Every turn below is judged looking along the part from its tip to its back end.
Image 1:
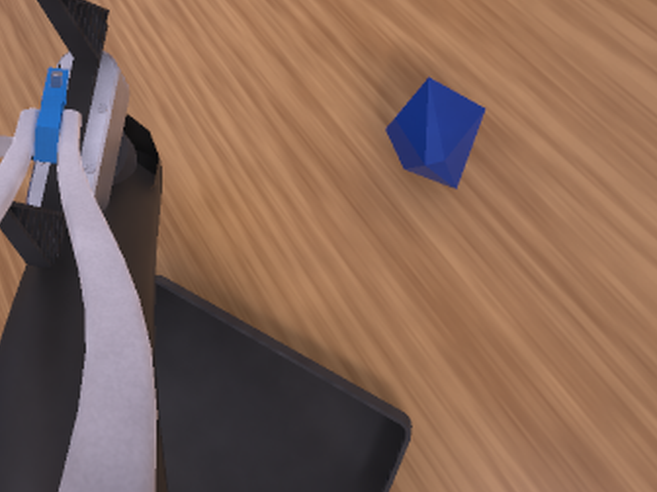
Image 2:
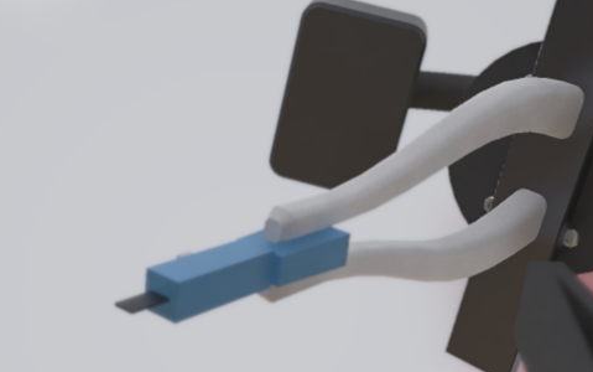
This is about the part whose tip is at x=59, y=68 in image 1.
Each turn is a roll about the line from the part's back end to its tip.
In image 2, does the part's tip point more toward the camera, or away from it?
Toward
